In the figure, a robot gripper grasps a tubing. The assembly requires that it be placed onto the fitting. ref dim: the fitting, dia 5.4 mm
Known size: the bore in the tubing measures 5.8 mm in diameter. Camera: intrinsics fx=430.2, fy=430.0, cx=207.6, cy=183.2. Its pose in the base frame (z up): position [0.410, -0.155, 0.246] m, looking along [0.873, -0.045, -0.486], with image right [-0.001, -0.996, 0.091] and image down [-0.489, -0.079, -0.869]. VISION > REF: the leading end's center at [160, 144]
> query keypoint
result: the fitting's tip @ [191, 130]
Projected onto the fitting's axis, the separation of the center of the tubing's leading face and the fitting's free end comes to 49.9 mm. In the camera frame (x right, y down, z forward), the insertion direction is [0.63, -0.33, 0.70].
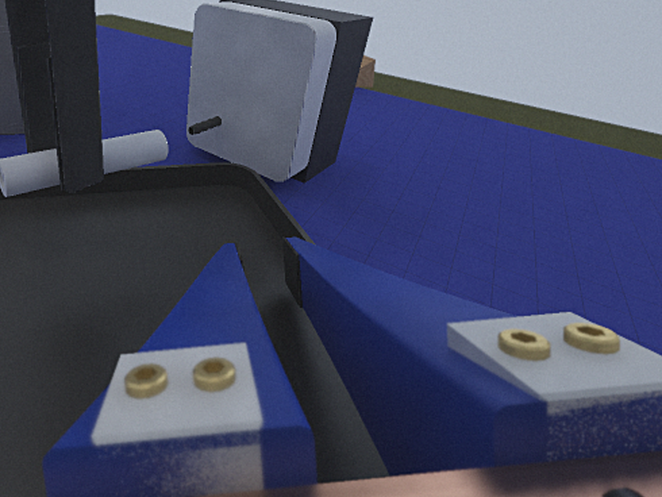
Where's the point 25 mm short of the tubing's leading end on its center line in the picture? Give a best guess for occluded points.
[95, 158]
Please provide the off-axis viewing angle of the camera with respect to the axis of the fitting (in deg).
45
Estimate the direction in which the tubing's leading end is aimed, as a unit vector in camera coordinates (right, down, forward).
[0.80, -0.23, 0.56]
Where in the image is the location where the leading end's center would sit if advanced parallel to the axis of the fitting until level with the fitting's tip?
[240, 115]
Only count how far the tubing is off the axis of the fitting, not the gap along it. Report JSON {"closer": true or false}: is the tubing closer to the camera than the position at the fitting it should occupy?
{"closer": true}
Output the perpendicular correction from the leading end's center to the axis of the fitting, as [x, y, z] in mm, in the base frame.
[17.5, 21.2, -16.5]
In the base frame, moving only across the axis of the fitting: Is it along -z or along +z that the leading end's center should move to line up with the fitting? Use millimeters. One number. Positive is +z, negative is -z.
-16.5
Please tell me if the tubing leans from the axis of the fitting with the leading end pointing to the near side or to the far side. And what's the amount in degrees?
11 degrees to the near side
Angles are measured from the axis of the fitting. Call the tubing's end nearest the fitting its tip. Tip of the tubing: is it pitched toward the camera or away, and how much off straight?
Toward, 11°
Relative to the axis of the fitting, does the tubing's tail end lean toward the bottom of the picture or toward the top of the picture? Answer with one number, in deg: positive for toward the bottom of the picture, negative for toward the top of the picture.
-7
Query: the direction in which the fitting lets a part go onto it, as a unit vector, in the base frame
[0.77, -0.64, 0.00]
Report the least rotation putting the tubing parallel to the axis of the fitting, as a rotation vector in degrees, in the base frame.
[0, 0, 14]
